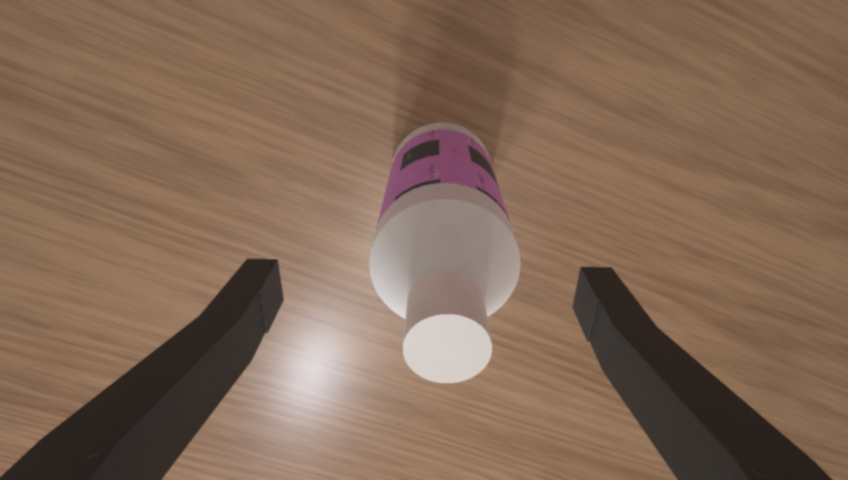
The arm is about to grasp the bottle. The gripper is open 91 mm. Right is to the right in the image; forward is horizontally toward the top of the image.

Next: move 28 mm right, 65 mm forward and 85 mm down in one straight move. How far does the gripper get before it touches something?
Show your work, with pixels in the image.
Path of the gripper's tip: (428, 283) to (502, 31)
Height above the table: 156 mm to 70 mm
Nothing is in the way.
Answer: All the way

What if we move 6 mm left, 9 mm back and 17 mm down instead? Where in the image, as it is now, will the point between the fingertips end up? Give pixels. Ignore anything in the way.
(411, 278)

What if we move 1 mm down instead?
(428, 281)

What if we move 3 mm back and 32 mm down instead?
(429, 243)

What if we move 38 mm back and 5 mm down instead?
(427, 364)

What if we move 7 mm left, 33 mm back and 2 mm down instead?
(407, 360)

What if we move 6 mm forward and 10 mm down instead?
(428, 251)
